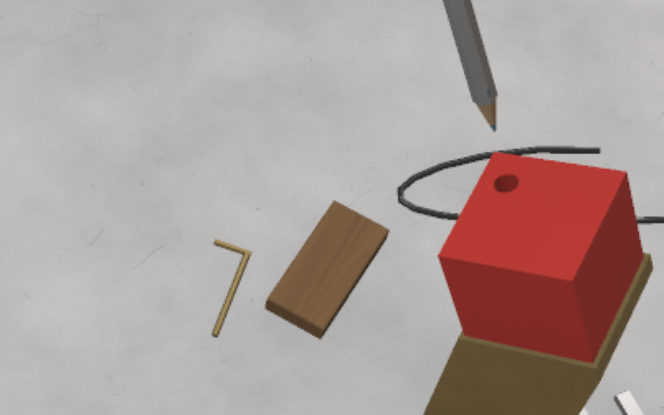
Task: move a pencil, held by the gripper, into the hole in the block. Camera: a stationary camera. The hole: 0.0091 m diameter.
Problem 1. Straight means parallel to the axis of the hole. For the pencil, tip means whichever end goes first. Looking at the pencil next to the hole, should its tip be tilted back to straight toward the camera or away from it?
Its tip should be tilted back away from the camera.
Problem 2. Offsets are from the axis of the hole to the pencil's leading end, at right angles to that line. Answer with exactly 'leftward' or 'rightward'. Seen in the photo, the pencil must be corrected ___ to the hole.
leftward
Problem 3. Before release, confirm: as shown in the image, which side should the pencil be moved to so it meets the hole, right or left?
Left
